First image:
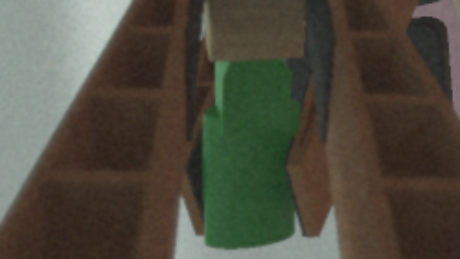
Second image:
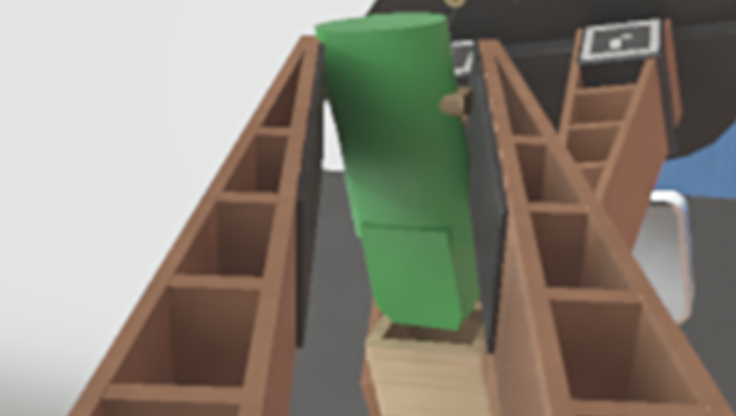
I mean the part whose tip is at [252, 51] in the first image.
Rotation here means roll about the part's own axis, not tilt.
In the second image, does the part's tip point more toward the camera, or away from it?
away

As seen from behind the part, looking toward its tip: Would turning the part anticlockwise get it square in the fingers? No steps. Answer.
yes
